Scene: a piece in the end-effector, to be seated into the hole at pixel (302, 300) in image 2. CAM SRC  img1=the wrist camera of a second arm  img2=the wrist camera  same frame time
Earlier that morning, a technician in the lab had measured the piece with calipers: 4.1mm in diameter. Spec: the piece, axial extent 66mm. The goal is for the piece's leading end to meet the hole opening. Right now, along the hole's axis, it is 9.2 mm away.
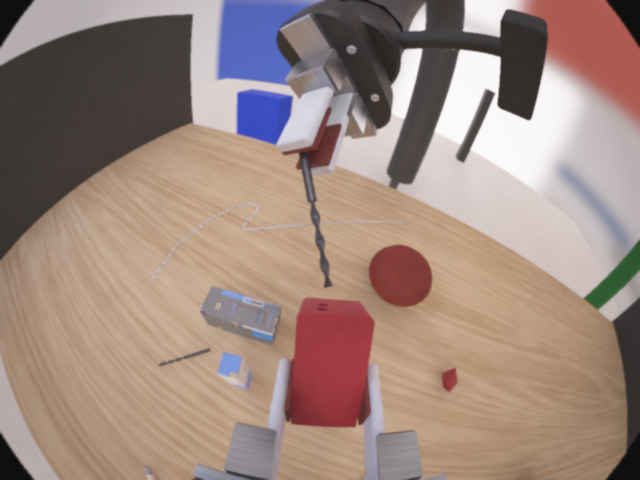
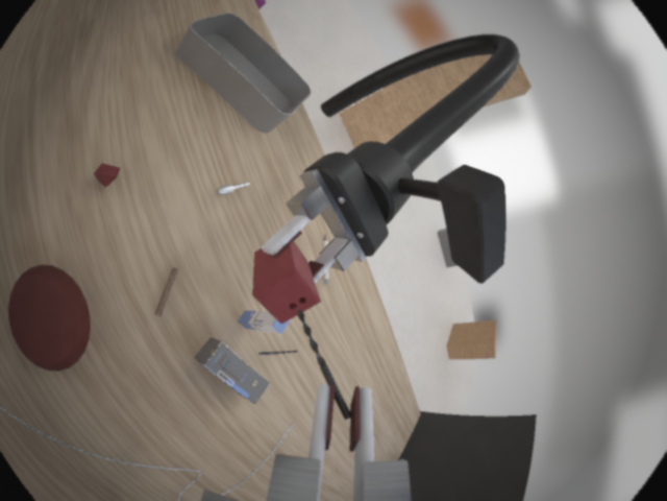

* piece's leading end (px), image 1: (328, 286)
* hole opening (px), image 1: (322, 309)
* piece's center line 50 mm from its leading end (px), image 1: (306, 171)
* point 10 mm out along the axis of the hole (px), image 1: (324, 285)
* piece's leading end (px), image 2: (299, 310)
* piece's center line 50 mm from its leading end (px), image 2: (334, 389)
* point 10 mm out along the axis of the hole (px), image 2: (305, 311)
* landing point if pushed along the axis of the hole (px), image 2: (297, 301)
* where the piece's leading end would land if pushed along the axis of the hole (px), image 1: (326, 307)
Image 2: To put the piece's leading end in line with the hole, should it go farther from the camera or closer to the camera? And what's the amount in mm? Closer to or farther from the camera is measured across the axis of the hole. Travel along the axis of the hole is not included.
farther, 0.5 mm
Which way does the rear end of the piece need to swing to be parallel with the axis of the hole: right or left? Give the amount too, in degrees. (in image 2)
left, 8 degrees
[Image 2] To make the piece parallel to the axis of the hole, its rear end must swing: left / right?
left
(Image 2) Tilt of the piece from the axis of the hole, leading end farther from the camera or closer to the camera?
closer
